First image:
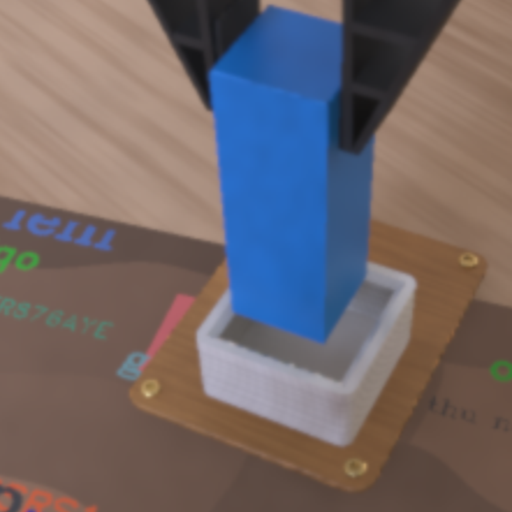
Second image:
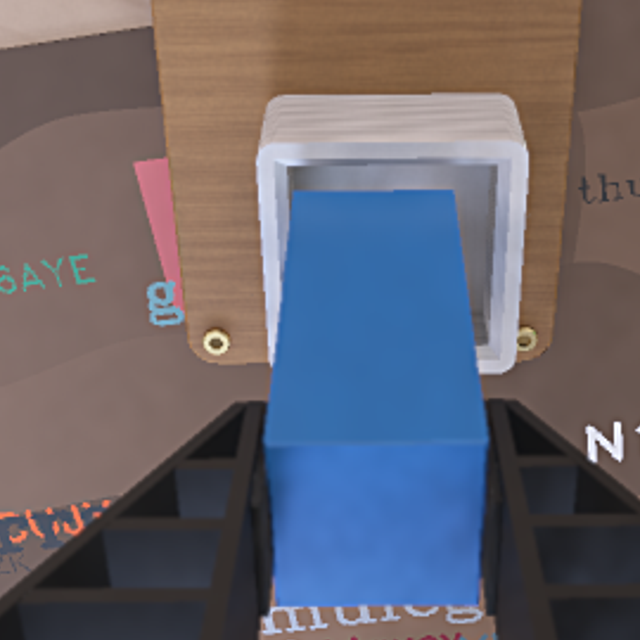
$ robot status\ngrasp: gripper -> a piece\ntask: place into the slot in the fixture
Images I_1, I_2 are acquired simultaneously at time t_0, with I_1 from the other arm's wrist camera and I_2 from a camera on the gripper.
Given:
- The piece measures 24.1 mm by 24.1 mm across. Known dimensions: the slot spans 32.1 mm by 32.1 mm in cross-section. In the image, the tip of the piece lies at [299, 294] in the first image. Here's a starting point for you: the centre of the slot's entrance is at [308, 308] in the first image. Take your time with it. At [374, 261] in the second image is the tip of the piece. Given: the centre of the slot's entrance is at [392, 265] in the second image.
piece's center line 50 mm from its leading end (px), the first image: [297, 119]
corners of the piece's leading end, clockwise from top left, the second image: [293, 190], [453, 188], [449, 327], [300, 328]
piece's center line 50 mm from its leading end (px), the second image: [376, 449]
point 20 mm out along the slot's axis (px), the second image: [394, 329]
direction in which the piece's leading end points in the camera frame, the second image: [-0.01, -0.57, 0.82]
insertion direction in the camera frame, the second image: [-0.01, -0.57, 0.82]
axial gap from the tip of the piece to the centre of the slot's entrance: 2 mm
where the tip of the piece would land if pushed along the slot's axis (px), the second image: [374, 256]
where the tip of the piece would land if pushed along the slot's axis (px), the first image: [300, 299]

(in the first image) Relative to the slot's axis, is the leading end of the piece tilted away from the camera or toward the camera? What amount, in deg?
0 deg

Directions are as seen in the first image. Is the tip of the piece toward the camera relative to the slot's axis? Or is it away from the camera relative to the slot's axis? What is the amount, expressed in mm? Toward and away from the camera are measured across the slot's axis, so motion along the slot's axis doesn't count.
away, 3 mm

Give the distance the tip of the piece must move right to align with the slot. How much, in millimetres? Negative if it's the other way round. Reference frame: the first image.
+2

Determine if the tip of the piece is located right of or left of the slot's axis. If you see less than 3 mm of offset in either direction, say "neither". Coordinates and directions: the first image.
neither

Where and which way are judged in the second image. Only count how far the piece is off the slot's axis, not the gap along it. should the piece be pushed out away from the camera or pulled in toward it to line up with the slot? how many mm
pushed out away from the camera, 2 mm
